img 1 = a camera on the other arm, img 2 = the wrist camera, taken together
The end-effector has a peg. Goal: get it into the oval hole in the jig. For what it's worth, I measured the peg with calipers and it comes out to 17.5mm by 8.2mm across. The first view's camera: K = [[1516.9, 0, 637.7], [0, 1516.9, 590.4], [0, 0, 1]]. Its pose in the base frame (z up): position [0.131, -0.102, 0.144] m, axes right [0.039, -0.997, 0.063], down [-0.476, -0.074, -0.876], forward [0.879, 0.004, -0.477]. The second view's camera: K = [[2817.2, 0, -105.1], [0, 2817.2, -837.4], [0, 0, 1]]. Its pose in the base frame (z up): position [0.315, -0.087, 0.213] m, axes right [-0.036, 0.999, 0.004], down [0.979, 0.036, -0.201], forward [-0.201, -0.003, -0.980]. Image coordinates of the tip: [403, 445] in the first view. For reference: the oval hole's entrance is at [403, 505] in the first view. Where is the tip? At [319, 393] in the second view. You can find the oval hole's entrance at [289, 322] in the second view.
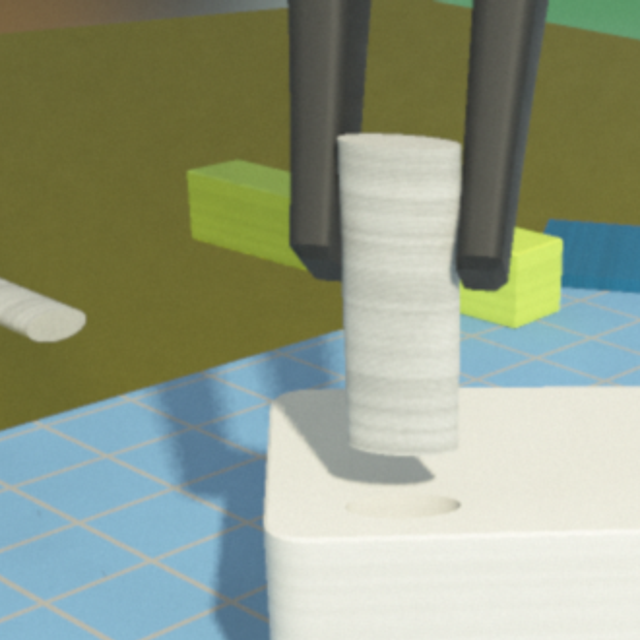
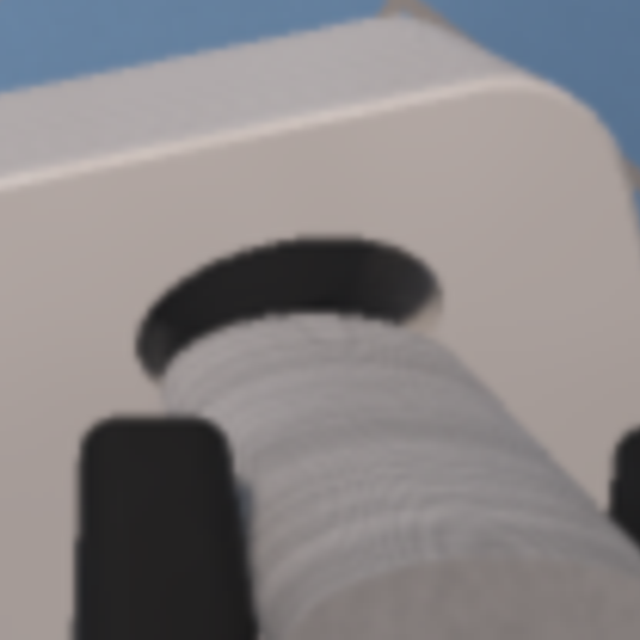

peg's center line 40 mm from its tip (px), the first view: [399, 190]
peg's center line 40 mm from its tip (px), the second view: [469, 615]
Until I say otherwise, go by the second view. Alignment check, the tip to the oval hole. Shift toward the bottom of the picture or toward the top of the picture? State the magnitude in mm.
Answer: up, 1.8 mm
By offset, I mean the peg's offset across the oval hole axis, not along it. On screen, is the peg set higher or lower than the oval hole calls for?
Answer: lower
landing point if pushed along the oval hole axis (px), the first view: [403, 500]
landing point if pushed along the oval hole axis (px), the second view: [294, 356]
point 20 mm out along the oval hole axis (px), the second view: [344, 401]
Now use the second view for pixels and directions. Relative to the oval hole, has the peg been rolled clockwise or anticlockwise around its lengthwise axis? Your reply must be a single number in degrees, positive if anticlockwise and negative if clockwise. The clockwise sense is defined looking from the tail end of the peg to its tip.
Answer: -11.6
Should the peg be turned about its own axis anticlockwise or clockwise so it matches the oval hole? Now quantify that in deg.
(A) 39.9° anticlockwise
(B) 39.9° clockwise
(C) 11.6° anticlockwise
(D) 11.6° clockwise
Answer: C
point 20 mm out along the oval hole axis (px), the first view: [402, 387]
